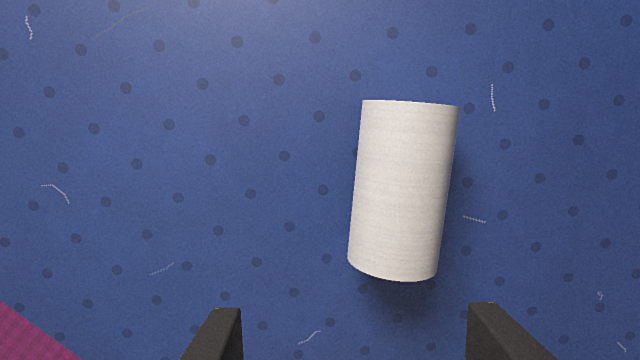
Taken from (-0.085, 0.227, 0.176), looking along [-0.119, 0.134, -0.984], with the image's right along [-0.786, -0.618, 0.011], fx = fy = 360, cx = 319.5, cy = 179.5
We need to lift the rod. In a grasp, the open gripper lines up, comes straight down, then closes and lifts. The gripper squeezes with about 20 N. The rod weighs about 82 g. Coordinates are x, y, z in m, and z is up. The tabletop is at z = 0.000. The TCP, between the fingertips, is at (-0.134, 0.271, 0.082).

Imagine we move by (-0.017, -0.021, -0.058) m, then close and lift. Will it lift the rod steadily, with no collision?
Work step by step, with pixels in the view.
Open fingertips: (326, 247) and (471, 245)
Their height above the table: 0.023 m
Way in: clear.
The fingers overlap it by 0.017 m from their tips.
Width at the pads: 0.040 m
Once gripped, the pads press on it about 10° from head-on.
Weight: about 82 g
Center of mass: (400, 185), 0.029 m horizontally from the middle of where it's gripped
The pads can hold that.
Answer: Yes
